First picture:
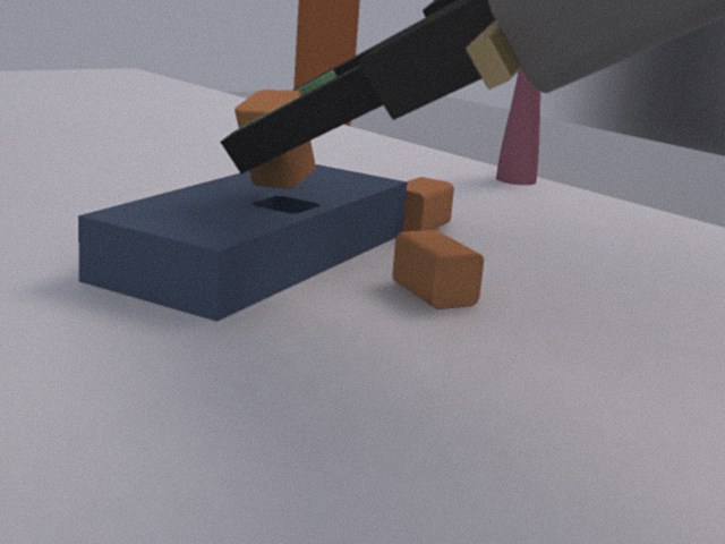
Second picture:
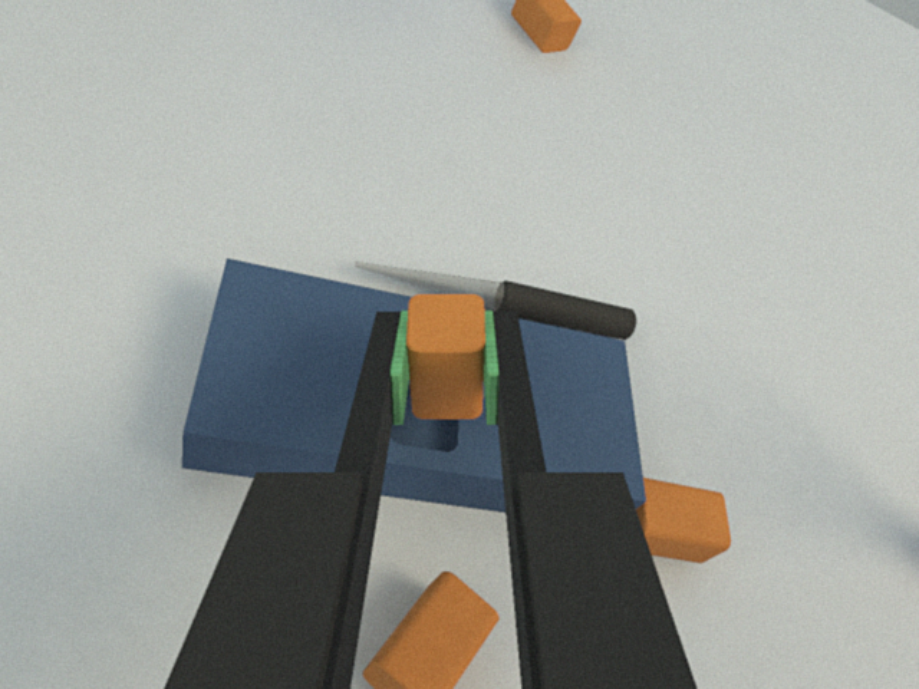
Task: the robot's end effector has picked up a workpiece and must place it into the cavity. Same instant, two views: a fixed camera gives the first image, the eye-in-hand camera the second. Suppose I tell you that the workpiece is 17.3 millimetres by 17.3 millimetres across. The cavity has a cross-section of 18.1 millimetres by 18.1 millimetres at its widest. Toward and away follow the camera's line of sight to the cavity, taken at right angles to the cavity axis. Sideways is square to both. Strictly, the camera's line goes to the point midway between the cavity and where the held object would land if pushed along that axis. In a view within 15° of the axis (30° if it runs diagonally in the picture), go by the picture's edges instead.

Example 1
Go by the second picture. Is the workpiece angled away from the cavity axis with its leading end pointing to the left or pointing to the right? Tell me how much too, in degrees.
19° right
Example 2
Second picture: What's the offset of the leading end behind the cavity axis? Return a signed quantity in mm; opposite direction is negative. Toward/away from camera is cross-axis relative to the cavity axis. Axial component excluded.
4.4
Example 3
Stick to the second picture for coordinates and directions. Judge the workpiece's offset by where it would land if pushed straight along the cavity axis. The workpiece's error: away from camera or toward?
Away from the camera.
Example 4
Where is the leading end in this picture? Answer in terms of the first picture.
[284, 175]
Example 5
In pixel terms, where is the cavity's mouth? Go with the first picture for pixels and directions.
[286, 204]
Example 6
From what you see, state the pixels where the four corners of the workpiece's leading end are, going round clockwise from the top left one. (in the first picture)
[250, 185], [276, 163], [317, 166], [292, 189]
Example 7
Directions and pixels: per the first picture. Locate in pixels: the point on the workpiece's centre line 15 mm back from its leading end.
[275, 134]
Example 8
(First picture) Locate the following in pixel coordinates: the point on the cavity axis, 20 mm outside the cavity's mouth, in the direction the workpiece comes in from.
[289, 144]
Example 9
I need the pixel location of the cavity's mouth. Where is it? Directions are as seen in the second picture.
[425, 416]
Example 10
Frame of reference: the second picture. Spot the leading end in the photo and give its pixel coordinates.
[447, 391]
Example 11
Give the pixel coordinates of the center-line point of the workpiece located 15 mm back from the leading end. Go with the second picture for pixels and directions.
[446, 354]
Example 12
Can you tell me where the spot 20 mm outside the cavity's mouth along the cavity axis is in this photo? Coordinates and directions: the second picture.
[448, 378]
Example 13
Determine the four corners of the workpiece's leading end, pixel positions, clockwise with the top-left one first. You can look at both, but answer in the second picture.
[416, 365], [479, 365], [480, 418], [413, 418]
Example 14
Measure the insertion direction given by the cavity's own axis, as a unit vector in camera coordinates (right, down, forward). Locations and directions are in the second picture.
[-0.31, 0.53, 0.79]
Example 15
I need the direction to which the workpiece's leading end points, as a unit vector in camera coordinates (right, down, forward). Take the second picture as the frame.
[0.00, 0.64, 0.77]
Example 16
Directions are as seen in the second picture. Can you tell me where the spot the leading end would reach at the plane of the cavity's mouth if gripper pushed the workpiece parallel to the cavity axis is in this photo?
[437, 407]
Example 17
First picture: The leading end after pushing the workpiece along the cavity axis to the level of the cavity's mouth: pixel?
[283, 200]
